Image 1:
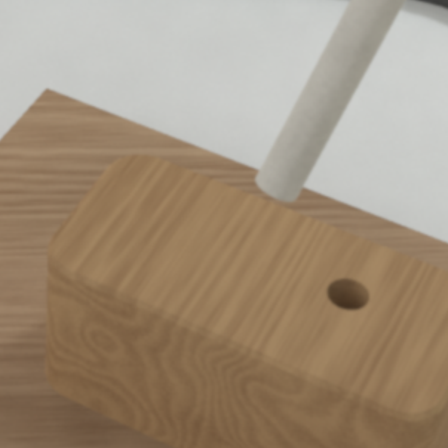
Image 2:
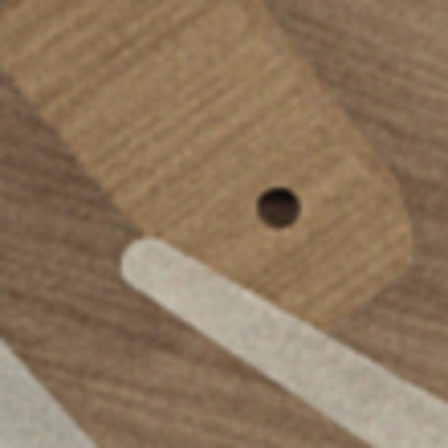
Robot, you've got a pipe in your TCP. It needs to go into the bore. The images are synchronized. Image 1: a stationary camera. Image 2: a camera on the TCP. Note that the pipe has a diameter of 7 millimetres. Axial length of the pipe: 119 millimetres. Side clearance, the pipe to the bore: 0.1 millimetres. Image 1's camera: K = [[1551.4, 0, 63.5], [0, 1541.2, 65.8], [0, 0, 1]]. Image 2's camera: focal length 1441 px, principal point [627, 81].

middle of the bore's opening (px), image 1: [348, 294]
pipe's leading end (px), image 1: [276, 188]
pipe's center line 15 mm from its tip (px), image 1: [319, 108]
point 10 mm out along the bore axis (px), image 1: [356, 253]
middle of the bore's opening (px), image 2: [278, 208]
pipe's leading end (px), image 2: [146, 263]
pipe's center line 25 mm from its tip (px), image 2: [214, 304]
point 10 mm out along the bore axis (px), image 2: [277, 225]
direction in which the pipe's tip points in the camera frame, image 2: [-0.60, -0.11, 0.79]
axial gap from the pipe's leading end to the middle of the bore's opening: 31.0 mm
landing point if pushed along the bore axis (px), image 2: [167, 203]
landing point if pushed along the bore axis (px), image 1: [256, 320]

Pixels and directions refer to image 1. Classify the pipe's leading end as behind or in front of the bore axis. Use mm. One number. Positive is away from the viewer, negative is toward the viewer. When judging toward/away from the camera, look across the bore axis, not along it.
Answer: -9.9

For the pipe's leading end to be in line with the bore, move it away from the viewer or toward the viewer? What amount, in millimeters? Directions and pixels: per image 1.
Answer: away, 9.9 mm

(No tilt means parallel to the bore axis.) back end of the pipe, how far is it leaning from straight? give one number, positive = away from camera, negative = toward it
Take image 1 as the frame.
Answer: +19°

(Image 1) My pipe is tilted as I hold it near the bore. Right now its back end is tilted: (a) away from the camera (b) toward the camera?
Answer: a
